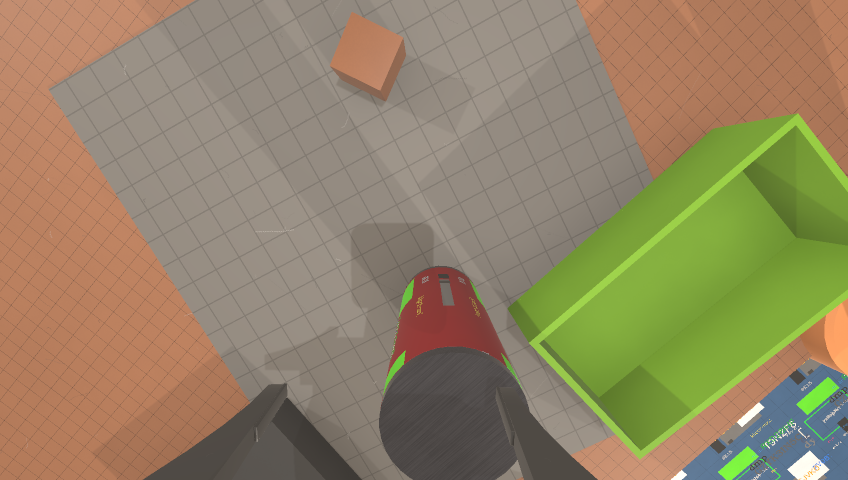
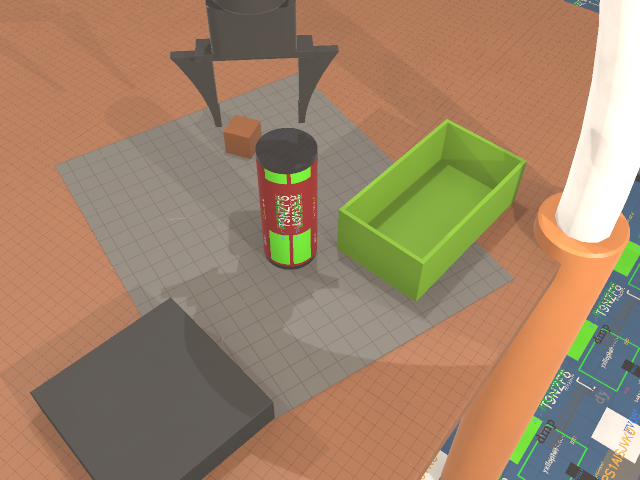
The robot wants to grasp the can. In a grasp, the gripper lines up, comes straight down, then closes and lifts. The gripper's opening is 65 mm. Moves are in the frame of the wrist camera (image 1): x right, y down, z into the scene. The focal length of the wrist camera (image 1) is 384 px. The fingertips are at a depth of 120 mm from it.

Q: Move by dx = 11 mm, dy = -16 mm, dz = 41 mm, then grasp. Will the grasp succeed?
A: No.

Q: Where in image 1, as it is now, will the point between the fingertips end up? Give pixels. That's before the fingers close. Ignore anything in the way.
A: (427, 313)

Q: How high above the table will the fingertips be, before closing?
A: 102 mm

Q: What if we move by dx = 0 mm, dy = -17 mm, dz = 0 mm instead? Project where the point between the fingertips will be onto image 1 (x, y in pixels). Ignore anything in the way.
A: (391, 336)

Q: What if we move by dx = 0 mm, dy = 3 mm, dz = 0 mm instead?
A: (391, 400)

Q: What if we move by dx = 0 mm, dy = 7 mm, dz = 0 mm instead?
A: (391, 412)

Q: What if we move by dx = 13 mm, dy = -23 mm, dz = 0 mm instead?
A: (432, 317)

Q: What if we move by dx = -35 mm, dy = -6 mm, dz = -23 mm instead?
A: (243, 403)

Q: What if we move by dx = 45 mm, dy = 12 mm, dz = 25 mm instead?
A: (515, 397)

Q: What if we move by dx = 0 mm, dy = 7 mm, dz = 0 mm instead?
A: (391, 412)
